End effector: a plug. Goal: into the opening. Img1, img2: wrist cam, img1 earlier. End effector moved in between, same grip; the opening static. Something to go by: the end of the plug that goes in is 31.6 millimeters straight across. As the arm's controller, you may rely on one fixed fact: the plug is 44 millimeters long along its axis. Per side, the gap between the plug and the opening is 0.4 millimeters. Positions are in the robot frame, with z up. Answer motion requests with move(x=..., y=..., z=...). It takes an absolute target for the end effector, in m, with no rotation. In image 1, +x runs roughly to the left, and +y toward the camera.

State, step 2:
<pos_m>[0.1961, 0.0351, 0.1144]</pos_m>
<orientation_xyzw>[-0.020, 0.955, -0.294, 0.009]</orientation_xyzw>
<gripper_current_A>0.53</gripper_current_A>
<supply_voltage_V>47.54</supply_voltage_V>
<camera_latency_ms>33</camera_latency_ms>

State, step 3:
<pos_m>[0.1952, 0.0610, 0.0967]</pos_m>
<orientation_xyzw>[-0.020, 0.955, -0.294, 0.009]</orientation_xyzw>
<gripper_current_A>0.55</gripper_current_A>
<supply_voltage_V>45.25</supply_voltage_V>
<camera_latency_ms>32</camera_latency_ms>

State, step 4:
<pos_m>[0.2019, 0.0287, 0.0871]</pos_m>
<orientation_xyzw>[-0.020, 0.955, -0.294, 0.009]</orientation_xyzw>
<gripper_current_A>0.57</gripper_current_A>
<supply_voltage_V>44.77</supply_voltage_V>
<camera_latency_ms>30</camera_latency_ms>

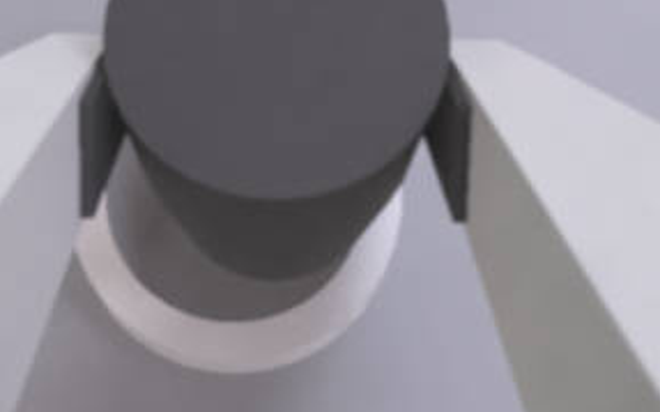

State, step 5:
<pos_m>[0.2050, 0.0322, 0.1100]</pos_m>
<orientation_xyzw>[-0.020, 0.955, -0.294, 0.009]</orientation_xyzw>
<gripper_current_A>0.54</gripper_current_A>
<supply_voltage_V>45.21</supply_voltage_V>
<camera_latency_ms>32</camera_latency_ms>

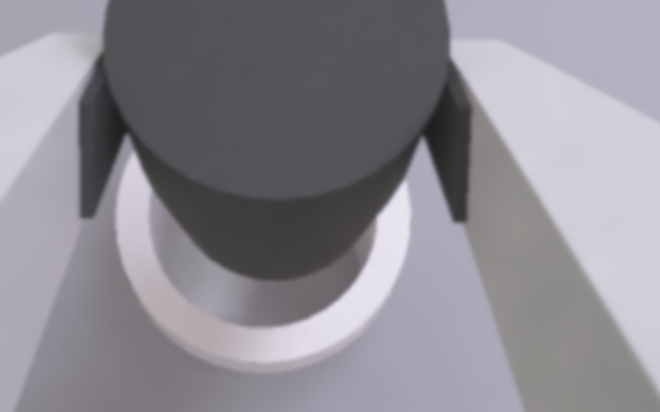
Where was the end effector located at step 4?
[0.2019, 0.0287, 0.0871]
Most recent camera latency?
32 ms
